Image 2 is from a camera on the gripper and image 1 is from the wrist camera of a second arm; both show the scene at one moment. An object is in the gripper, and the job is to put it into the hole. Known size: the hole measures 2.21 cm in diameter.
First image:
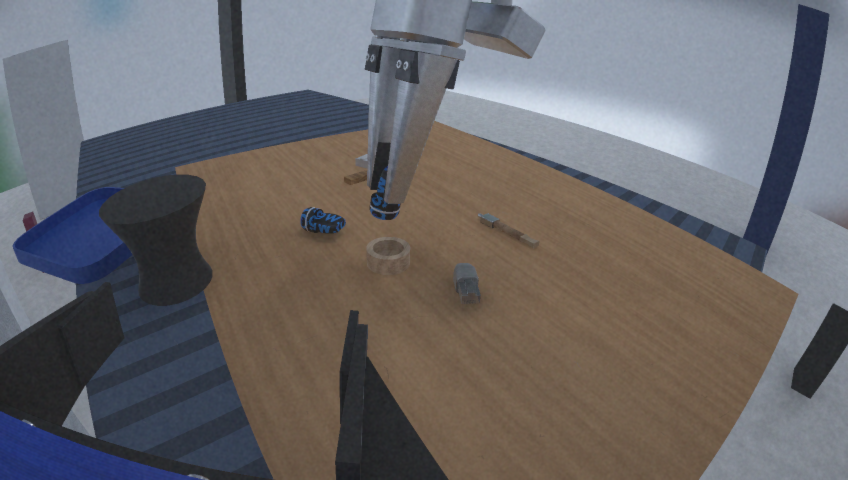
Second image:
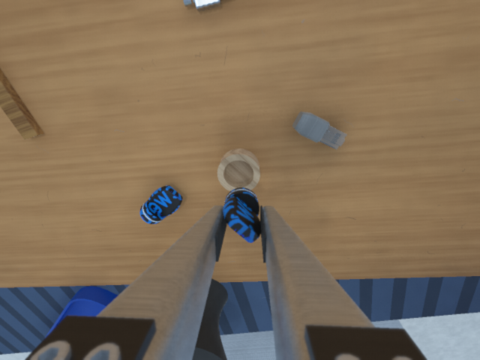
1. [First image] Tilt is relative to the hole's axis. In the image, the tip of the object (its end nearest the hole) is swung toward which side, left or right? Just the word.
left
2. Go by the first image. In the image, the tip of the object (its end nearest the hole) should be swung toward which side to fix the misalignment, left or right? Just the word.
right
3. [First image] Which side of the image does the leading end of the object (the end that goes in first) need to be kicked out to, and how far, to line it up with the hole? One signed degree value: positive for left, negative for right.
-8.9°
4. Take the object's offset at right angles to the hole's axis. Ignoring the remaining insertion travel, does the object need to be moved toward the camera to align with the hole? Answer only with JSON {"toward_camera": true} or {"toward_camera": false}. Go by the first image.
{"toward_camera": false}
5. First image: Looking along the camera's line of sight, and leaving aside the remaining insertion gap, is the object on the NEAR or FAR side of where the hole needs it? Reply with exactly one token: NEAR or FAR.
NEAR
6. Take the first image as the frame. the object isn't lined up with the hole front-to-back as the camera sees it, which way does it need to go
back, away from the camera
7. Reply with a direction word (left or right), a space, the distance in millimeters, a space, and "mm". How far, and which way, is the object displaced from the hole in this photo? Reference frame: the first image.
left 3.0 mm
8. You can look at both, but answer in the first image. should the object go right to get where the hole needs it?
yes
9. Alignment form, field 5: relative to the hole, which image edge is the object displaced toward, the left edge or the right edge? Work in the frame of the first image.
Left edge
